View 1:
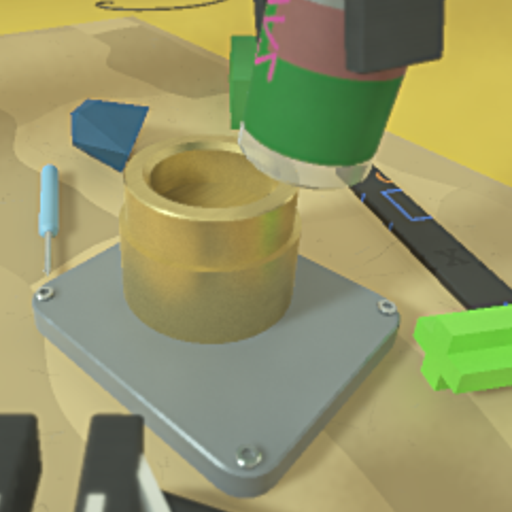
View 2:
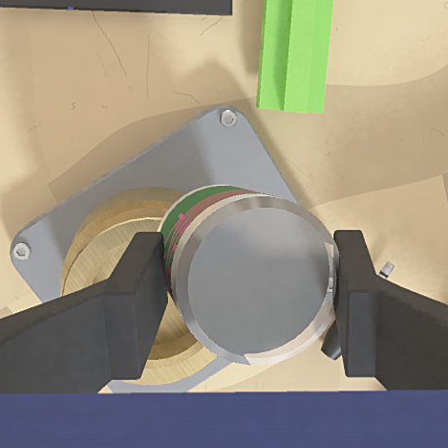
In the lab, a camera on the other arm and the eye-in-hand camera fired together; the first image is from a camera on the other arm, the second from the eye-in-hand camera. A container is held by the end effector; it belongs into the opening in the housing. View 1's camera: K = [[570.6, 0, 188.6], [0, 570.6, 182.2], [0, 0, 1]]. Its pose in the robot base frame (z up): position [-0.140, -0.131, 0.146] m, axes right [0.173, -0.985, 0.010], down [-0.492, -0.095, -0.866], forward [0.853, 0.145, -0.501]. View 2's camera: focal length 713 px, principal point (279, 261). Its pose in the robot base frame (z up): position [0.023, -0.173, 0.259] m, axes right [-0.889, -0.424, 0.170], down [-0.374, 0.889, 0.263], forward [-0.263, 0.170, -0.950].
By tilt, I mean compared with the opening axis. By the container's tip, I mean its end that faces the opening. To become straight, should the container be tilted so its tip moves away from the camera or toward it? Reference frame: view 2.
It should be tilted so its tip moves toward the camera.
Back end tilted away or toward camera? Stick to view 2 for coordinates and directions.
toward
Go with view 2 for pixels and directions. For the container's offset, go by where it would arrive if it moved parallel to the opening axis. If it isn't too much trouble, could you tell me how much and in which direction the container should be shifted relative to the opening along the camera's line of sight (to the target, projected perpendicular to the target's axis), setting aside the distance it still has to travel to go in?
16 mm away from the camera
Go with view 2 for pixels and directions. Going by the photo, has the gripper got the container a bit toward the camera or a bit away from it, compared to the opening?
A bit toward the camera, 16 mm.
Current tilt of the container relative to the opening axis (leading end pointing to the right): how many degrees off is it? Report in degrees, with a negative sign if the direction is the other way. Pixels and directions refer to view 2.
-6
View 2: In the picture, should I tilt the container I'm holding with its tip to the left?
No
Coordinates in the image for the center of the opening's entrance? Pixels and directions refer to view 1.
(211, 171)
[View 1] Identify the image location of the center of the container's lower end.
(301, 157)
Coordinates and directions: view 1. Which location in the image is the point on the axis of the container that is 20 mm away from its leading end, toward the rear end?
(322, 83)
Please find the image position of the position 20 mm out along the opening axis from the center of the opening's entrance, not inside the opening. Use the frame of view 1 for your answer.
(213, 103)
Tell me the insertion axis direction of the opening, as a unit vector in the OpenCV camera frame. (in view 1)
[-0.01, 0.87, 0.50]
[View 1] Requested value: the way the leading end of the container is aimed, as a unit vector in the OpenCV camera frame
[-0.14, 0.83, 0.54]
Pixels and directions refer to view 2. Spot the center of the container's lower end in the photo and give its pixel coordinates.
(218, 248)
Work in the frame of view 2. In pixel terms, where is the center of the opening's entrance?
(153, 304)
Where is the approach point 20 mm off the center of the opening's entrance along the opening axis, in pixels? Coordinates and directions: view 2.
(153, 330)
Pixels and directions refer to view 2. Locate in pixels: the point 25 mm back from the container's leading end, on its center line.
(237, 263)
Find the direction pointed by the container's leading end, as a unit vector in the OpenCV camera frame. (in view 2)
[-0.25, -0.15, 0.96]
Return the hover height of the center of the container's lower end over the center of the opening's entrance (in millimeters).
11 mm
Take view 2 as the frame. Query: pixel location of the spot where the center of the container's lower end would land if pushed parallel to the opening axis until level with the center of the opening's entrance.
(214, 238)
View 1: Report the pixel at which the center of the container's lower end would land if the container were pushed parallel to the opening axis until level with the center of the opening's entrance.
(296, 194)
